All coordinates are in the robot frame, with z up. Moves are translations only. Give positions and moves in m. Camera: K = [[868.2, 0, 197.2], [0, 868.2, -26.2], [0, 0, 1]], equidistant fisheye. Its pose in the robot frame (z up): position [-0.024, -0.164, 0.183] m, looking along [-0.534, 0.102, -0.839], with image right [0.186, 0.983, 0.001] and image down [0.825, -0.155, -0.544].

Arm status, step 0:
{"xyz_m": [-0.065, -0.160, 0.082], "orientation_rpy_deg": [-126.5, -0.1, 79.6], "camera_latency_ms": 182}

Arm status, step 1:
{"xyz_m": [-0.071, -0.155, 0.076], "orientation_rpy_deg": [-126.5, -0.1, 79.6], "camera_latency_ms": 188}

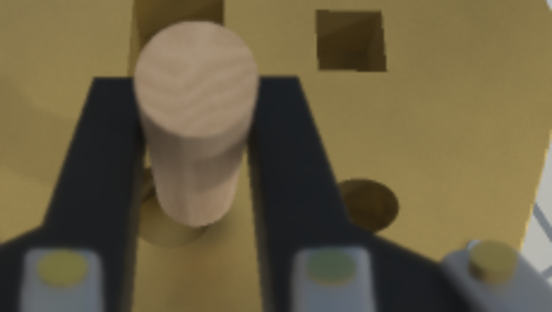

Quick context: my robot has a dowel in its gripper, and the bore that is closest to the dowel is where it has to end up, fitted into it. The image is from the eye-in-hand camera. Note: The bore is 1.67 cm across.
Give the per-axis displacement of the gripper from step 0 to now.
[-0.006, 0.005, -0.006]

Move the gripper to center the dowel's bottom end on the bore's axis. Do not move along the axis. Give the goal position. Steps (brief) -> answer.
Now at [-0.071, -0.155, 0.076]
Move by [-0.001, -0.005, 0.000]
x: -0.071 - 0.001 = -0.072
y: -0.155 - 0.005 = -0.160
z: 0.076 + 0.000 = 0.076
Answer: [-0.072, -0.160, 0.076]
